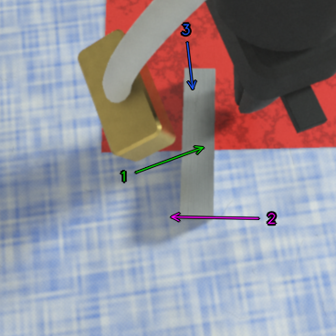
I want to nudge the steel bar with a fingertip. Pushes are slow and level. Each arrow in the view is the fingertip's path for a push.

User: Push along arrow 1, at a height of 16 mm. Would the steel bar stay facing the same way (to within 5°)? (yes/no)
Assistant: no
